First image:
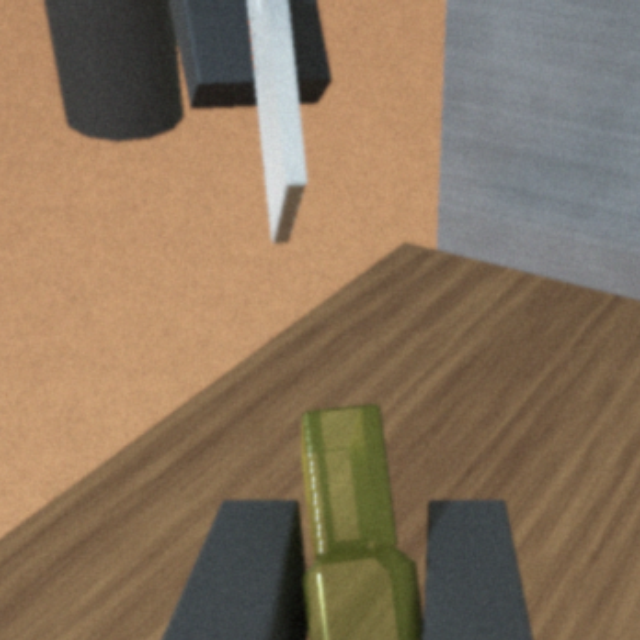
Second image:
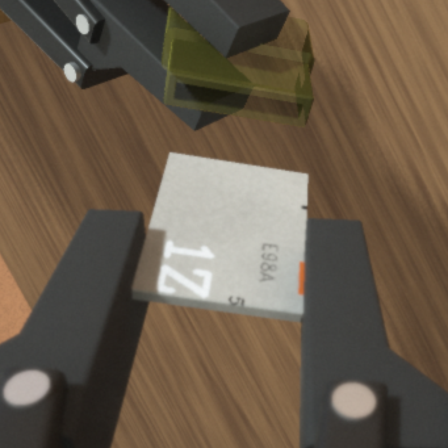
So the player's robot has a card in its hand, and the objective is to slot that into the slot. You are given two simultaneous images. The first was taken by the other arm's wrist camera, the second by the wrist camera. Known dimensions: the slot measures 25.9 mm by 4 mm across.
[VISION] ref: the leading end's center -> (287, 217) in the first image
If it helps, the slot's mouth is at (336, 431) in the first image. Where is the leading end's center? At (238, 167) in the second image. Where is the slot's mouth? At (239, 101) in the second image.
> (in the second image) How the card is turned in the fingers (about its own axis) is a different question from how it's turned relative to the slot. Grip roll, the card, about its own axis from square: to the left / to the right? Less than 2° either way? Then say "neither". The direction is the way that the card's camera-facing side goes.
right

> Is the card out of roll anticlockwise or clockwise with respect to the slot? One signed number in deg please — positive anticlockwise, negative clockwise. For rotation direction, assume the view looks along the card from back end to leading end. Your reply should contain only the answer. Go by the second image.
4

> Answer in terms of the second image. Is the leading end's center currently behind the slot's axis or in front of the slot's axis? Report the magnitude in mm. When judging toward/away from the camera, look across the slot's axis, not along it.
in front, 3 mm

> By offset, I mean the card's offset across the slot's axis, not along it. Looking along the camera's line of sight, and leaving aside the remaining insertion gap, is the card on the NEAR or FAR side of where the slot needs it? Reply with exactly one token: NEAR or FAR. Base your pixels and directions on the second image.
NEAR

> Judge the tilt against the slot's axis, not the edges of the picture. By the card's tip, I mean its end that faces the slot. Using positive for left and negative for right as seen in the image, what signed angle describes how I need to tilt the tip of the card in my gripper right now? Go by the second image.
6°

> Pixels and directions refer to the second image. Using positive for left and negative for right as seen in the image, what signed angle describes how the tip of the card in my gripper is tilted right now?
-6°

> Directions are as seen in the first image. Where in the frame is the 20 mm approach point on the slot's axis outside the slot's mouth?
(315, 258)

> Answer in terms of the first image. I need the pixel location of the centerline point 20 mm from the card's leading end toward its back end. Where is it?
(269, 42)

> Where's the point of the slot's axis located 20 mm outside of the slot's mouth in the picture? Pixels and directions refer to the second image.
(240, 162)

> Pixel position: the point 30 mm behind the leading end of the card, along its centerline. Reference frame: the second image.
(219, 296)

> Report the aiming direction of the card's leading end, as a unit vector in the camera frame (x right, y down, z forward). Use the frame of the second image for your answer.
[0.03, -0.62, 0.78]

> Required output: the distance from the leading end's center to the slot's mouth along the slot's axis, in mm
25 mm

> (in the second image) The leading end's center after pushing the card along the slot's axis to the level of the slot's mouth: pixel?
(237, 90)

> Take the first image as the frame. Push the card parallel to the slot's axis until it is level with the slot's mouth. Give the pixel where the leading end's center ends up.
(313, 433)

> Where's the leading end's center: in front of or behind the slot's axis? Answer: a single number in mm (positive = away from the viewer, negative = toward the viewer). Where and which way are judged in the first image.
-1

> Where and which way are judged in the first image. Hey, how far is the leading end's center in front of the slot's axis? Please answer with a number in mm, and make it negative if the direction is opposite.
1
